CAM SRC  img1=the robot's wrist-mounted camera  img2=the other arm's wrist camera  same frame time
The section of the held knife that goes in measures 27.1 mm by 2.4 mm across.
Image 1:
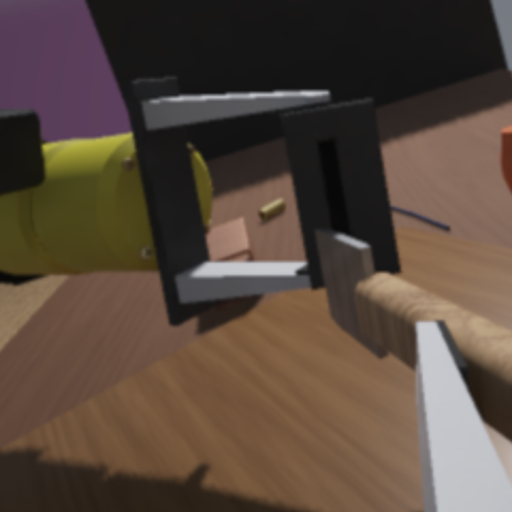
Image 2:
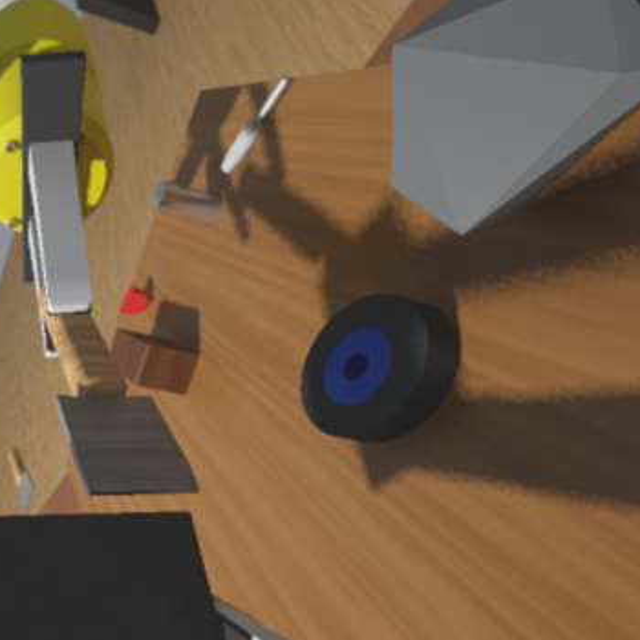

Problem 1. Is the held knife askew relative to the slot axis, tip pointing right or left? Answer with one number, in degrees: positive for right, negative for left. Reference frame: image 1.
-20

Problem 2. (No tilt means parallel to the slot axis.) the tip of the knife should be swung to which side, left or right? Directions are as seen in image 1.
right

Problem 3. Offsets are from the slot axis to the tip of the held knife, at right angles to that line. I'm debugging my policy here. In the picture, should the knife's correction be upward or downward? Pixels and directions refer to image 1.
Upward

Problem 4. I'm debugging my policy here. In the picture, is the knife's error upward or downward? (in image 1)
Downward

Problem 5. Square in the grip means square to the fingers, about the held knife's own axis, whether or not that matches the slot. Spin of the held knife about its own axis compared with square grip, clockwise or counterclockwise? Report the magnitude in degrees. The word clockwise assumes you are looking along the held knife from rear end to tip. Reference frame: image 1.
counterclockwise, 10 deg

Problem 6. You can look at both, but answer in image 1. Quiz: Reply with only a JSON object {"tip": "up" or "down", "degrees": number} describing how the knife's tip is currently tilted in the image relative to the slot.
{"tip": "down", "degrees": 4}

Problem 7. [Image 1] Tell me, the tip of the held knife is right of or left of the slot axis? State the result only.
left
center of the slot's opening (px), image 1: [334, 190]
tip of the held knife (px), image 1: [324, 272]
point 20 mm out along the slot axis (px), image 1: [334, 201]
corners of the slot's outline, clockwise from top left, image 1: [316, 142], [334, 139], [351, 237], [333, 241]
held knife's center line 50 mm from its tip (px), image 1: [400, 317]
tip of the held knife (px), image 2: [145, 493]
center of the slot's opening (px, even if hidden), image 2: [46, 532]
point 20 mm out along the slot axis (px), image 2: [37, 454]
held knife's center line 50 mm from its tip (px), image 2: [91, 372]
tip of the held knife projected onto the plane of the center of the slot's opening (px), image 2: [151, 519]
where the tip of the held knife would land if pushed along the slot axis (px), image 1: [324, 266]
